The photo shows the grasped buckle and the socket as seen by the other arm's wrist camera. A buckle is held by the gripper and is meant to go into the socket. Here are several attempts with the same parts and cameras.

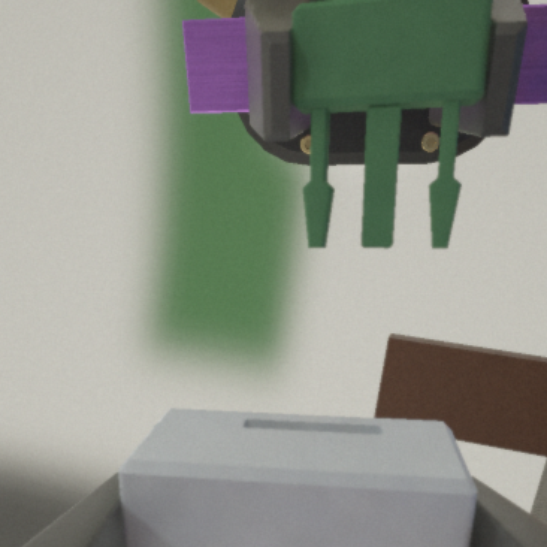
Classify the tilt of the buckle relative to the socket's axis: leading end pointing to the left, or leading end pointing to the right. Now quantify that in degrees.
right, 1 deg
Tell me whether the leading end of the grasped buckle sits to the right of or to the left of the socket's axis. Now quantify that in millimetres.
right, 10.1 mm
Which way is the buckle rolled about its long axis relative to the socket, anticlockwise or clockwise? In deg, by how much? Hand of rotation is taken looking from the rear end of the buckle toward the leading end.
clockwise, 7 deg
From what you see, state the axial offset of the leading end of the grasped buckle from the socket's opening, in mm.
33.5 mm

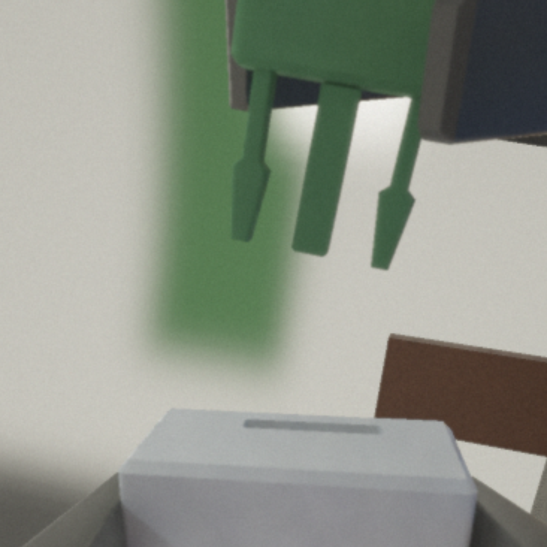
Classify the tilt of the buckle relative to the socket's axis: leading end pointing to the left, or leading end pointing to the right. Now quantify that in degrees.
left, 10 deg
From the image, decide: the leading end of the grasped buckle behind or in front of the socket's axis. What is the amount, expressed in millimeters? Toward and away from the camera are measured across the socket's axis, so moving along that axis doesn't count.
in front, 17.7 mm
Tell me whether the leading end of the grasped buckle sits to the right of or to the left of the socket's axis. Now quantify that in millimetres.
left, 1.4 mm
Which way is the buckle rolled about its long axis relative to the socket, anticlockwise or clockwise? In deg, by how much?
clockwise, 2 deg
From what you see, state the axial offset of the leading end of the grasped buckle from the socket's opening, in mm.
34.1 mm

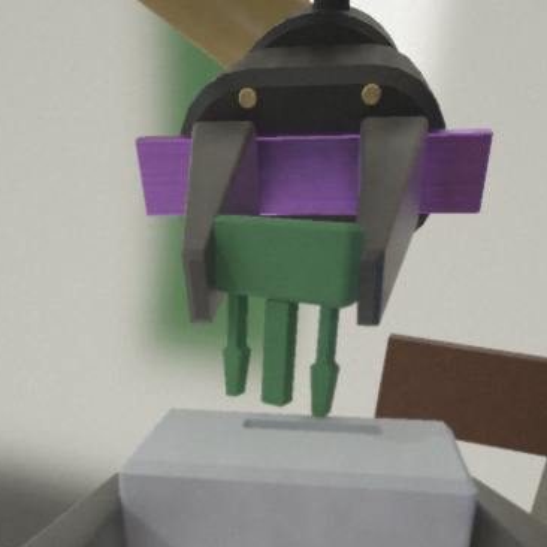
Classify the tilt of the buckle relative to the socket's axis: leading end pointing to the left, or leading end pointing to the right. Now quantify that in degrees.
left, 2 deg
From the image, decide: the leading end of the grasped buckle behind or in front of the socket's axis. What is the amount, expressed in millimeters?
behind, 10.6 mm
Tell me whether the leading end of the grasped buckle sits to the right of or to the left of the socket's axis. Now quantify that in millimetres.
left, 7.2 mm
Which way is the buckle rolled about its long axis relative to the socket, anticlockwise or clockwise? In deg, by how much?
clockwise, 24 deg
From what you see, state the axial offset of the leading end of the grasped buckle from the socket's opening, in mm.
1.1 mm

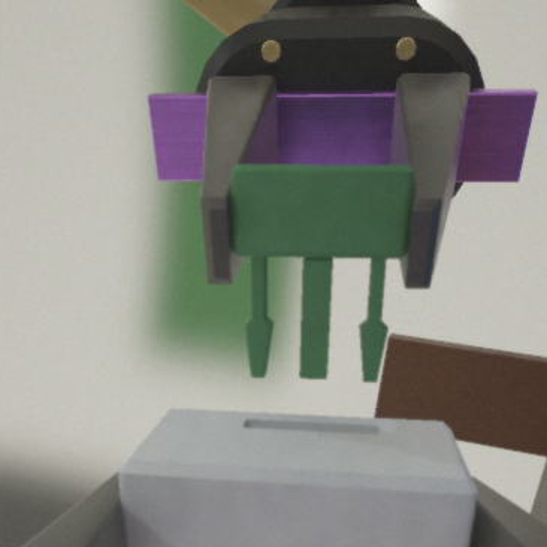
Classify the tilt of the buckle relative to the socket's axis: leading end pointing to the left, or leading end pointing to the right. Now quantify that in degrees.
0 deg
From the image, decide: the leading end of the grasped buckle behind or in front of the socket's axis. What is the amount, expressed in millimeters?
0.0 mm
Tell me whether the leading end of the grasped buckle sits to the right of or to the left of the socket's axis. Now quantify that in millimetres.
0.0 mm
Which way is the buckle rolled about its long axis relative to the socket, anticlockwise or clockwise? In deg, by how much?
0 deg
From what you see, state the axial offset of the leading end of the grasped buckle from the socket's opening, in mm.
10.0 mm

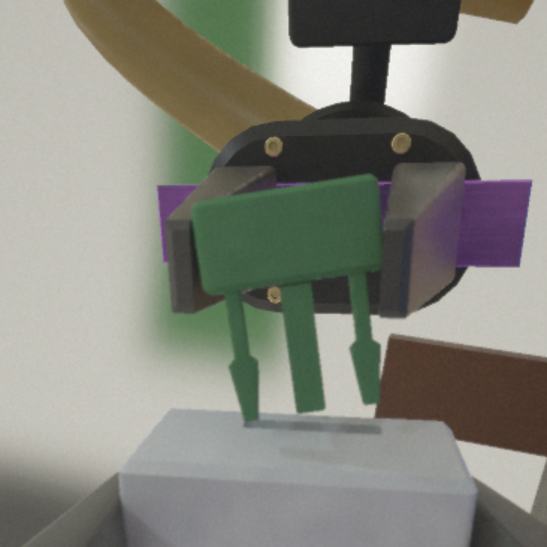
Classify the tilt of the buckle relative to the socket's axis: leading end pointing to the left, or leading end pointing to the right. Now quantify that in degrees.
right, 9 deg
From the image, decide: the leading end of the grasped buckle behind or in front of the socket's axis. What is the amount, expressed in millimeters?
in front, 10.7 mm
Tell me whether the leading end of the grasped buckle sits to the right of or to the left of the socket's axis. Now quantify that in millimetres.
left, 0.3 mm
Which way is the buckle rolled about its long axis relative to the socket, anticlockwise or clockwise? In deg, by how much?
anticlockwise, 6 deg
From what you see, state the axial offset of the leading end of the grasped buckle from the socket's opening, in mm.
6.9 mm

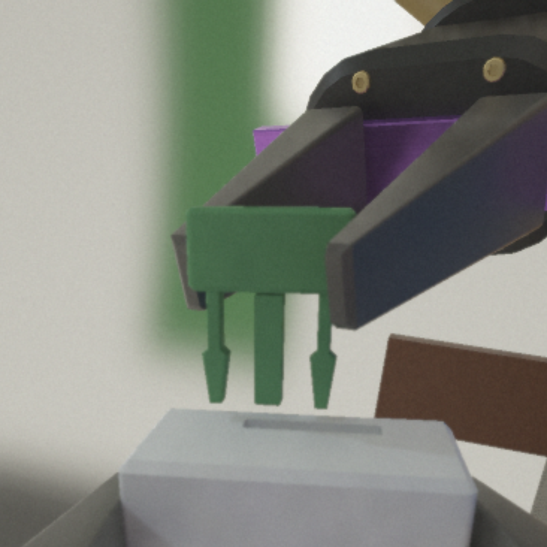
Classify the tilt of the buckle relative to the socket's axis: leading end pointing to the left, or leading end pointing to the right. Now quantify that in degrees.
0 deg
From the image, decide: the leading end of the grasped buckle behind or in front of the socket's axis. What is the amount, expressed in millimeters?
behind, 3.9 mm
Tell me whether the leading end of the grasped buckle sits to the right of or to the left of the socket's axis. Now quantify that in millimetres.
left, 8.6 mm
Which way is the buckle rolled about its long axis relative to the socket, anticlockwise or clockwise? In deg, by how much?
clockwise, 1 deg
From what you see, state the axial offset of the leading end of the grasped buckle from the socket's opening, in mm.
3.4 mm

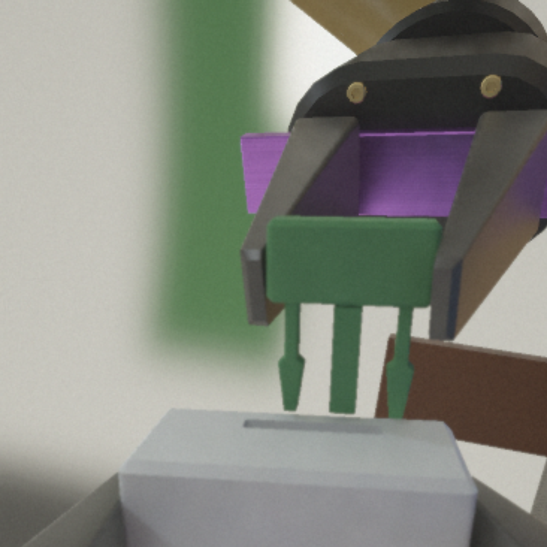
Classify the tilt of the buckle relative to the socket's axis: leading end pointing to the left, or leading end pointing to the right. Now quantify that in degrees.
0 deg
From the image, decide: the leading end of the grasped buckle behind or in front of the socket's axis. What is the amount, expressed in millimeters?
behind, 5.4 mm
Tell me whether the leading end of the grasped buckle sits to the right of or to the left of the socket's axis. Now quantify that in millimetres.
right, 5.9 mm
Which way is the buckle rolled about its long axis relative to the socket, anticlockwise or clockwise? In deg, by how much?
clockwise, 3 deg
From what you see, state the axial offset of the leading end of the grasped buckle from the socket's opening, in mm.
1.7 mm

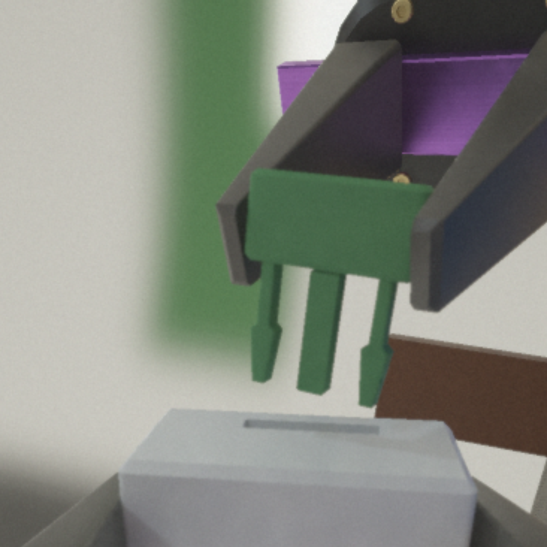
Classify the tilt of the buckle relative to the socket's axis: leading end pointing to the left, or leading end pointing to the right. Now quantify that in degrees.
left, 5 deg
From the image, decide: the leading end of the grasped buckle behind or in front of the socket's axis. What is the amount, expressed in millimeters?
in front, 3.8 mm
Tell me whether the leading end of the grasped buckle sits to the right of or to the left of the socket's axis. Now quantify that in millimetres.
0.0 mm
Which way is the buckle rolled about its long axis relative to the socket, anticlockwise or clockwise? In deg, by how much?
clockwise, 17 deg
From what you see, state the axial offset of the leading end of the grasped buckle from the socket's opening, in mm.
8.4 mm
